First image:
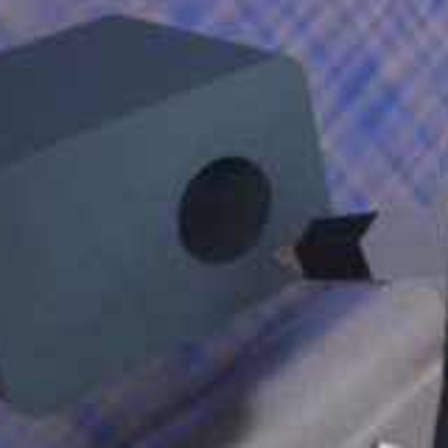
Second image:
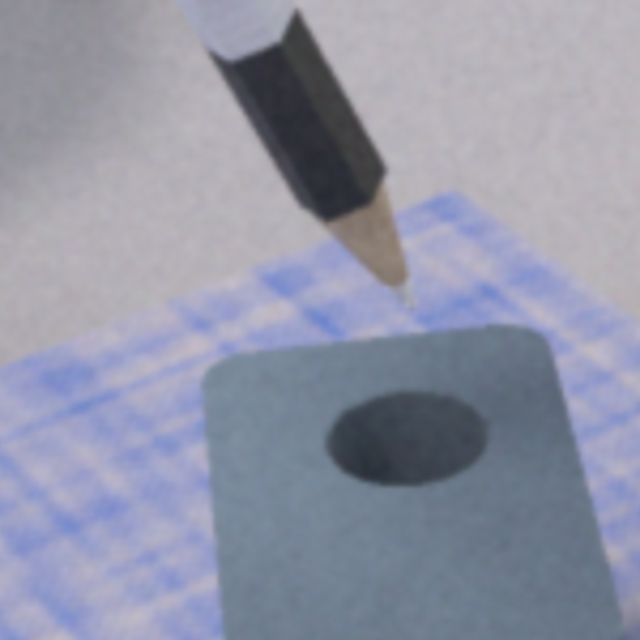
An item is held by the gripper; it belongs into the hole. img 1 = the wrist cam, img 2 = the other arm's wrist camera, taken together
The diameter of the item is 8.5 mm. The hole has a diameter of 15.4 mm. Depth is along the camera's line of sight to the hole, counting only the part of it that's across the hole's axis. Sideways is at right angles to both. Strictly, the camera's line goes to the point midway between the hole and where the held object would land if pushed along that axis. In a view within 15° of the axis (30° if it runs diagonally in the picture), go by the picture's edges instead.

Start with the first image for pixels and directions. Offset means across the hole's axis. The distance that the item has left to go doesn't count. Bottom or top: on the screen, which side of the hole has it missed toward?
bottom

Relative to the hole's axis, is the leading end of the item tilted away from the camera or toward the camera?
away

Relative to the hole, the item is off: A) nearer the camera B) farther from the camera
A

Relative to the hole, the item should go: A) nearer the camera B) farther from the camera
B
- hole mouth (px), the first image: [226, 210]
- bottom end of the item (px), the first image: [279, 254]
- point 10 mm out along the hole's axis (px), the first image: [266, 227]
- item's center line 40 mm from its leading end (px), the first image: [412, 246]
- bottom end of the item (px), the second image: [412, 307]
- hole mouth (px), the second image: [408, 436]
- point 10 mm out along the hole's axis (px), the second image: [401, 350]
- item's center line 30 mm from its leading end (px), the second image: [276, 72]
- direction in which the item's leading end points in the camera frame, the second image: [0.30, 0.66, 0.69]
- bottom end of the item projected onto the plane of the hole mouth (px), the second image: [422, 451]
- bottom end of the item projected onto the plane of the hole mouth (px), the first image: [211, 225]

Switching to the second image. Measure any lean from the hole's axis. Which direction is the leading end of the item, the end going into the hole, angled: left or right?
right

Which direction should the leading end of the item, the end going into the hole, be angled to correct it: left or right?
left
